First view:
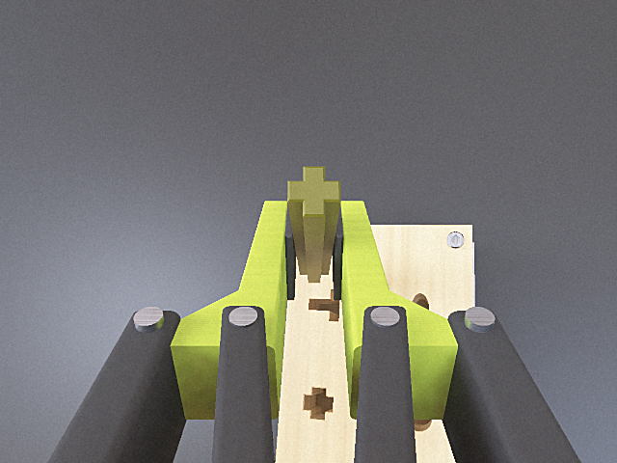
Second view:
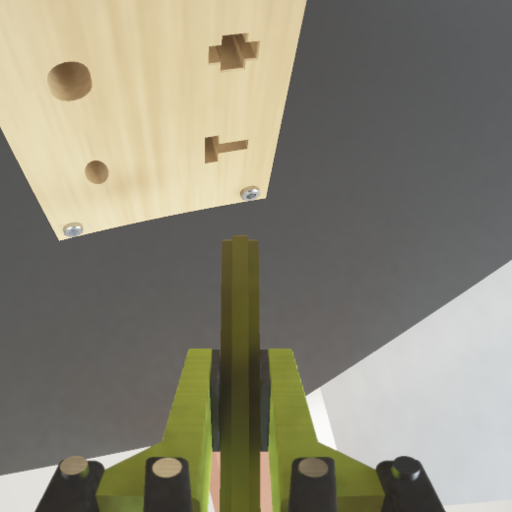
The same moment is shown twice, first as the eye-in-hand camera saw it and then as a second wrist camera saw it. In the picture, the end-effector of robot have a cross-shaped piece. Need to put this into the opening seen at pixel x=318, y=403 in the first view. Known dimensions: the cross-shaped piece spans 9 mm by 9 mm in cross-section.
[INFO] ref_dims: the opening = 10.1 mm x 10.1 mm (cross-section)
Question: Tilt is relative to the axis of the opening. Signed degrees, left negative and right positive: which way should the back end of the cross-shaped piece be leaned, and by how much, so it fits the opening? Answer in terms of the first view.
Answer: -14°
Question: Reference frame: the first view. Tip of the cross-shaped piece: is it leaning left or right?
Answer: Left.
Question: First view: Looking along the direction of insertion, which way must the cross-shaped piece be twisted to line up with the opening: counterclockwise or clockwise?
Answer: clockwise
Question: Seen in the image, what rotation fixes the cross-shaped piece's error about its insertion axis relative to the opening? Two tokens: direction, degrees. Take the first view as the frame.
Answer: clockwise 4
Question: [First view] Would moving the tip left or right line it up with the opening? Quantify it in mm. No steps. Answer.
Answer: 4 mm left
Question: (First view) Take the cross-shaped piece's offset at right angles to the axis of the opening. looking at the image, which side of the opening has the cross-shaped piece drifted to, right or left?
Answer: right
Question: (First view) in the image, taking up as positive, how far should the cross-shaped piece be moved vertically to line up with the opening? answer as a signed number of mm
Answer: -41 mm
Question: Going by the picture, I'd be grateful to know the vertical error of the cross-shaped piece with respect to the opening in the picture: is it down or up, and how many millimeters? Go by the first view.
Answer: Up, 41 mm
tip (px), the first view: (314, 268)
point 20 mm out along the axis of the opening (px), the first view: (302, 409)
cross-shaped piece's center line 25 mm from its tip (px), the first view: (314, 252)
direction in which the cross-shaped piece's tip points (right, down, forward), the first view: [0.00, 0.25, 0.97]
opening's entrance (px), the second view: (233, 53)
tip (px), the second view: (240, 242)
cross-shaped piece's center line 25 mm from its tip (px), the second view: (240, 339)
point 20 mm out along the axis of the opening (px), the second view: (258, 123)
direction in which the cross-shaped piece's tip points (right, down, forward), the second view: [0.00, -0.98, 0.20]
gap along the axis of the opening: 23 mm
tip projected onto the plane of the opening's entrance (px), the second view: (219, 168)
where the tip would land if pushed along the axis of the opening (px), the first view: (329, 280)
